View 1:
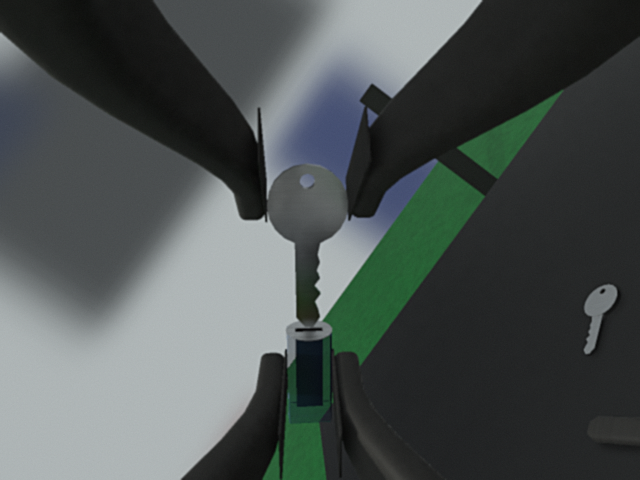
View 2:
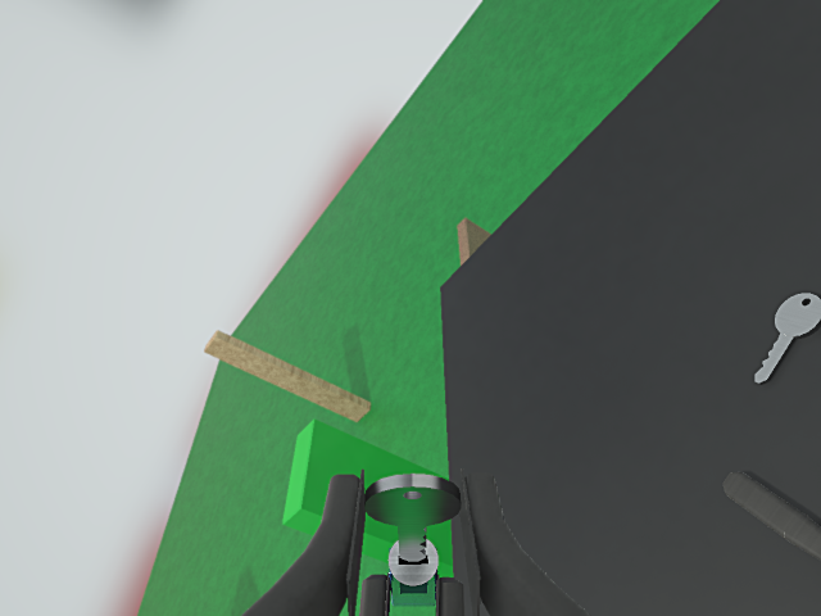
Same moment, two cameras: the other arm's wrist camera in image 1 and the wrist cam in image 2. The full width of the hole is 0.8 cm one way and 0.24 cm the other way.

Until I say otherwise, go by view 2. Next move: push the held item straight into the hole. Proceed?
Yes. It's lined up and straight, so guide it straight in.

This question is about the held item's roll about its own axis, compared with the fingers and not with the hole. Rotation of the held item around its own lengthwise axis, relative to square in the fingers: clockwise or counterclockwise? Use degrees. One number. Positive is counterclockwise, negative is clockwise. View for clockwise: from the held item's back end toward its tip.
0

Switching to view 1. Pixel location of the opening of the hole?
(308, 329)

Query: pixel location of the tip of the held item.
(309, 325)

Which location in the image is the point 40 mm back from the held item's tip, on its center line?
(307, 189)

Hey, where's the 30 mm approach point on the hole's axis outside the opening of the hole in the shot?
(307, 230)

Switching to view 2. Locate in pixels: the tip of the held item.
(413, 558)

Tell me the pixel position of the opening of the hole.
(413, 559)

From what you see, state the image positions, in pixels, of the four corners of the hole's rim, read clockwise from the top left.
(398, 555), (428, 555), (428, 564), (398, 564)

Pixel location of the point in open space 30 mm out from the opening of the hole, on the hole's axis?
(412, 514)

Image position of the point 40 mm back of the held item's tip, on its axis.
(412, 493)

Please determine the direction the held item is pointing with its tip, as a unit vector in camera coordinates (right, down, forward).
[0.01, 0.65, 0.76]

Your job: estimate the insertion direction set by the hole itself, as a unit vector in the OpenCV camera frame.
[0.01, 0.65, 0.76]

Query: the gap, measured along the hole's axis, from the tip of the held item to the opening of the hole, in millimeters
1.3 mm

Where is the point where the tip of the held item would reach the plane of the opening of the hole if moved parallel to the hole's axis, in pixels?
(413, 559)

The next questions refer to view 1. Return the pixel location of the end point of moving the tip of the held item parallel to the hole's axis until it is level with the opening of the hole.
(309, 329)
